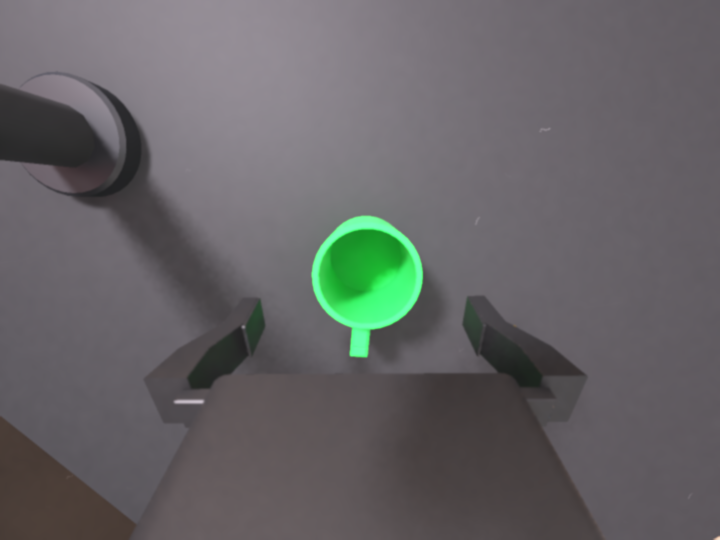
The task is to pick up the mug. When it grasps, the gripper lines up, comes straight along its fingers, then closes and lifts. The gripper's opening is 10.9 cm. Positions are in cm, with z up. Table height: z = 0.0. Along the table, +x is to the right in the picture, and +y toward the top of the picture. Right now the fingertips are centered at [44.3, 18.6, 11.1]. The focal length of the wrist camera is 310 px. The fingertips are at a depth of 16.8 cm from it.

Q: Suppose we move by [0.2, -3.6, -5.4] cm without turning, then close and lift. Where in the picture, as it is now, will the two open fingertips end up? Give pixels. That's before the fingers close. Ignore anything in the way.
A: [292, 332] and [440, 331]

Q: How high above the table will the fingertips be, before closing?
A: 5.7 cm

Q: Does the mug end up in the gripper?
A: Yes
